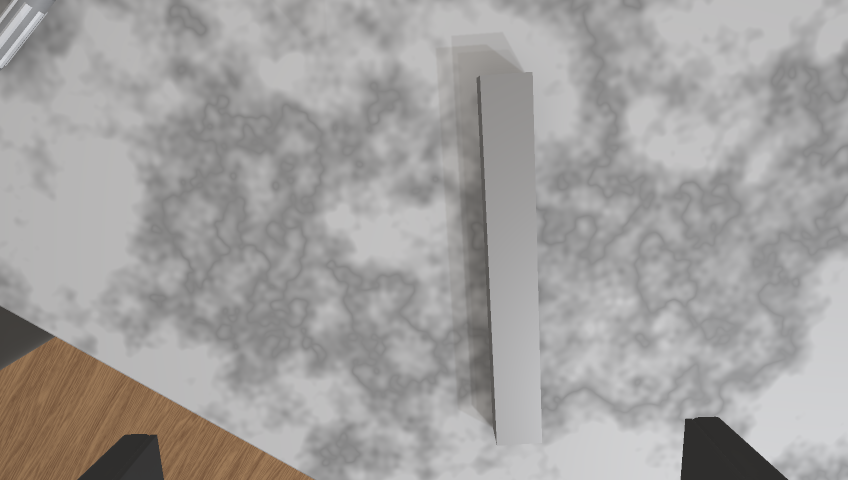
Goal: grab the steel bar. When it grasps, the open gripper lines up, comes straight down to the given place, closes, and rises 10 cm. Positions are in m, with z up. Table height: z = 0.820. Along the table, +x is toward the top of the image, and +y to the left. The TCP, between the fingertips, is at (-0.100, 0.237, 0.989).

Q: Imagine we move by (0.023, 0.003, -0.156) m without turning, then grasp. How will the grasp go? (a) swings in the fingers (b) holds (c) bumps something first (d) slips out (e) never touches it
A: c
